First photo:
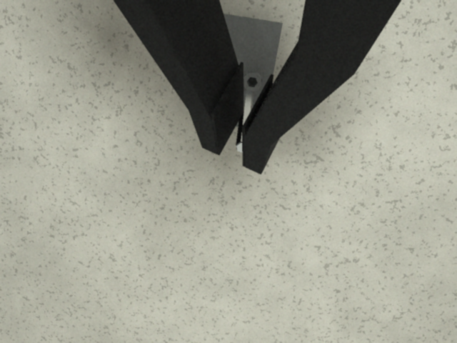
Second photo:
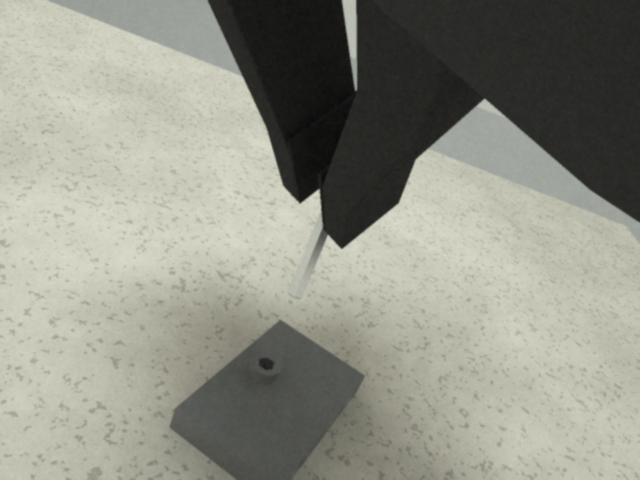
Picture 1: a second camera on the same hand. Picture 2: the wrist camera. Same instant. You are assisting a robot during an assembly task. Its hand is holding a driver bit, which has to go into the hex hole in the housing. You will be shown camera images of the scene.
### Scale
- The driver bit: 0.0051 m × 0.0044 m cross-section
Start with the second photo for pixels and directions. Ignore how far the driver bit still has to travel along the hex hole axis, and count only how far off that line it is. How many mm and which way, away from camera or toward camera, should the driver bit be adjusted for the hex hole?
0.8 mm toward the camera.
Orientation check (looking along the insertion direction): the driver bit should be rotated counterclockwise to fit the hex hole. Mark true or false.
True
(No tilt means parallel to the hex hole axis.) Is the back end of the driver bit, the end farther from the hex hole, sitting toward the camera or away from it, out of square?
Away from it
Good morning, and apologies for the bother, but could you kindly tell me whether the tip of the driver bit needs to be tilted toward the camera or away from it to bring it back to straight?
Away
